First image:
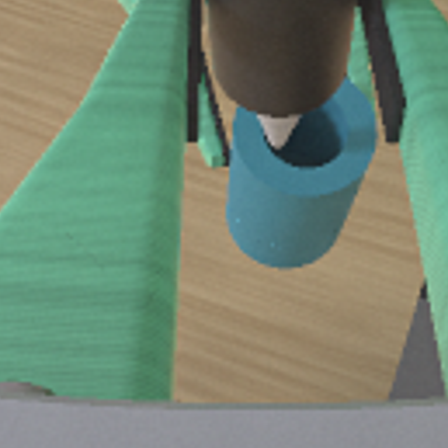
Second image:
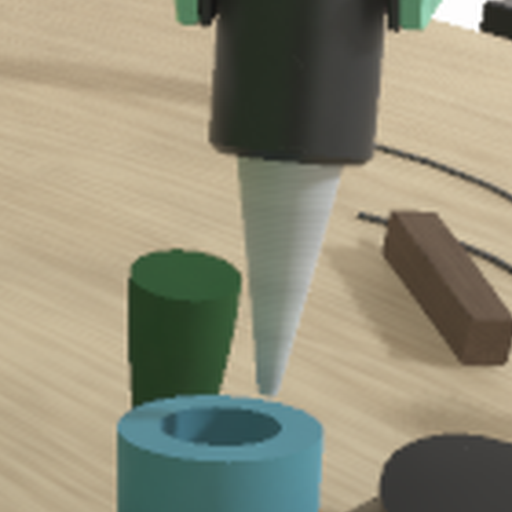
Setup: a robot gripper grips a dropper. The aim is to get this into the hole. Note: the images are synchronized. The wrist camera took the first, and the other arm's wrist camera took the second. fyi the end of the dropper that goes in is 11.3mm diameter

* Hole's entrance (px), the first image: (305, 128)
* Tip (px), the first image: (277, 140)
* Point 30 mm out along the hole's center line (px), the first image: (328, 31)
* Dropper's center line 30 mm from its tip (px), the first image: (280, 42)
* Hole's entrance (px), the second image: (220, 425)
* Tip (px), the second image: (267, 393)
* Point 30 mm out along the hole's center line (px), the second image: (225, 144)
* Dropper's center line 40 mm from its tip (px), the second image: (301, 22)
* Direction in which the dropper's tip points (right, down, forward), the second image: [-0.06, 0.92, 0.38]
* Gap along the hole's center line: 3.0 mm
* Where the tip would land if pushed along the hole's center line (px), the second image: (266, 419)
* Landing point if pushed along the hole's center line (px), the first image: (276, 148)

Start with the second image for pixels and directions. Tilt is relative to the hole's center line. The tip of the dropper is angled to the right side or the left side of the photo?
It is angled to the left side.

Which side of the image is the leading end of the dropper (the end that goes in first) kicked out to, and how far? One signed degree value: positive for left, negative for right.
3.5°
